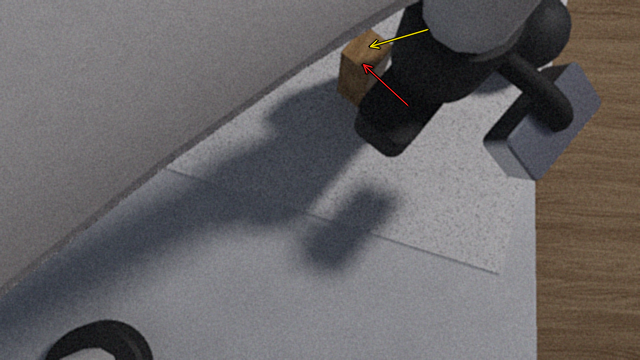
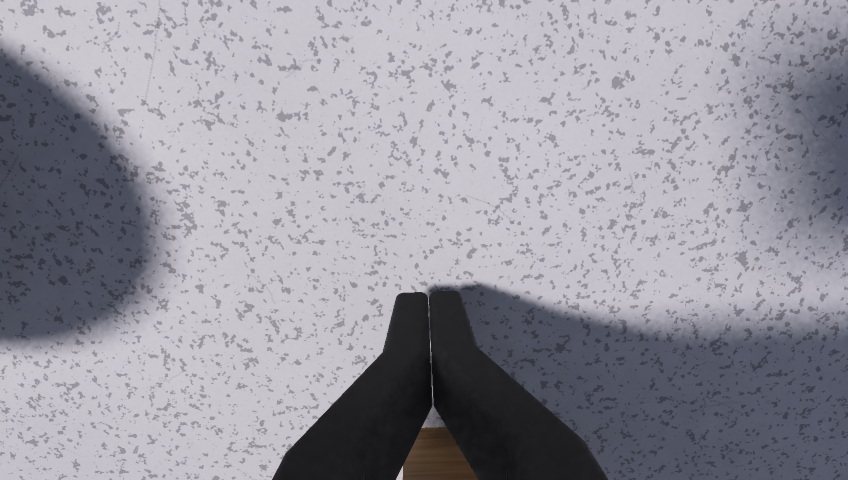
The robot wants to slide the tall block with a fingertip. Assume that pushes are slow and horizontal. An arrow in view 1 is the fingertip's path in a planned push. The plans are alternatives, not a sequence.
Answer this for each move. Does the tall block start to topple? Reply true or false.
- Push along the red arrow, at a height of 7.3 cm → true
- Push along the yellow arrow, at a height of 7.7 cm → true
